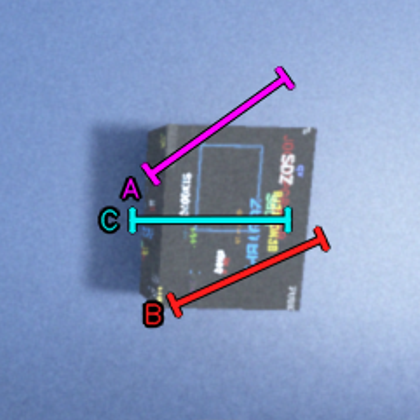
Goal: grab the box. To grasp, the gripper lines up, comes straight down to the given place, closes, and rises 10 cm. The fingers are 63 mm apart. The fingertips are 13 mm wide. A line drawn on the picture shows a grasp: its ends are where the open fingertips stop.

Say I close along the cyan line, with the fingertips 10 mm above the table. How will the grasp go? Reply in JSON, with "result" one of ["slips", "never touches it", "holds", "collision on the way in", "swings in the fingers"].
{"result": "holds"}
